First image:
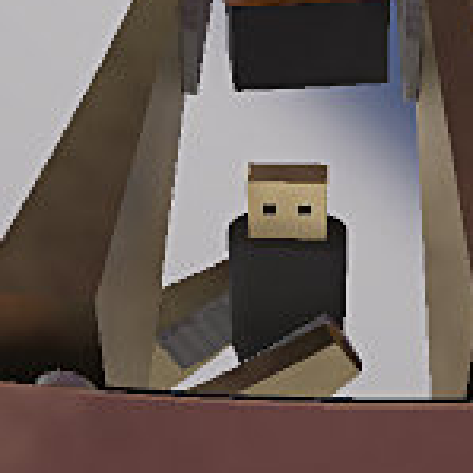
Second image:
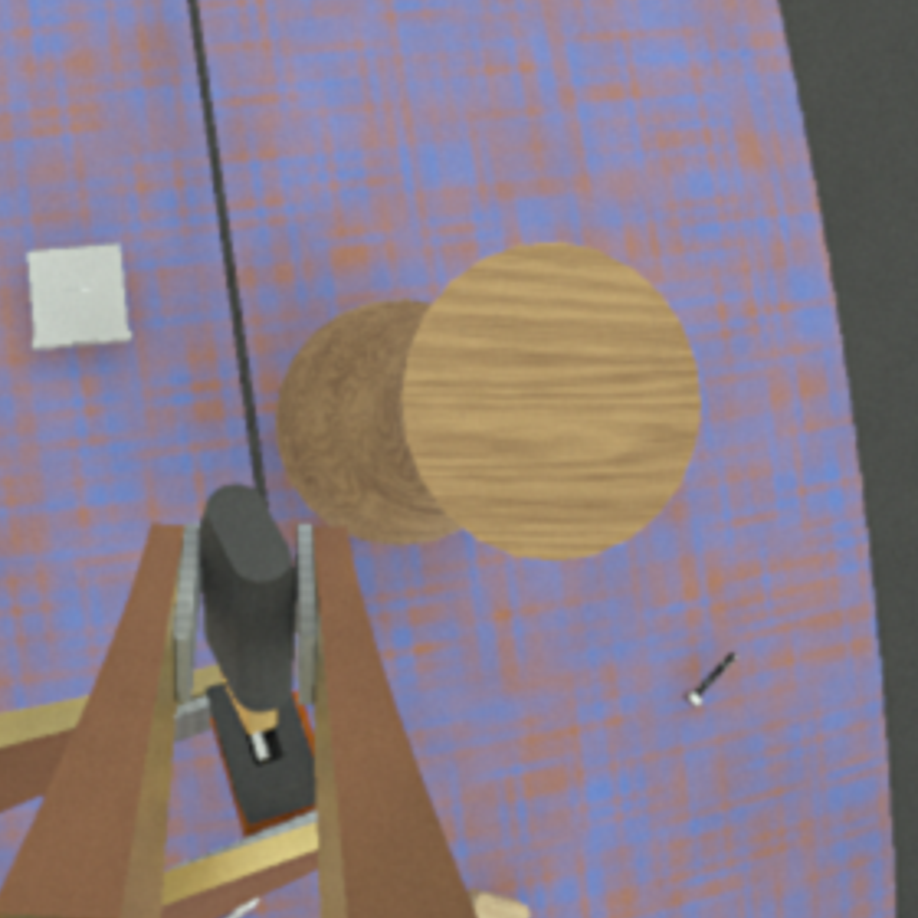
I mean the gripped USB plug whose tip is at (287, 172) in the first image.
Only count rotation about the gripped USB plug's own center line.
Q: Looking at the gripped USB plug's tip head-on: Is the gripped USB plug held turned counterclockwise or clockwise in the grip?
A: Clockwise
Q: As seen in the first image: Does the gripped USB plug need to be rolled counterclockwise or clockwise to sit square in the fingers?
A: Counterclockwise
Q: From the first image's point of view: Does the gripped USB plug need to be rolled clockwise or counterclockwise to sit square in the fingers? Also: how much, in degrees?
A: Counterclockwise, 24.1°
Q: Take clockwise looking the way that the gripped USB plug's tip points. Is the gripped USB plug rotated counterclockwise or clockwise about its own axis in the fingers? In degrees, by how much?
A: Counterclockwise, 24.1°
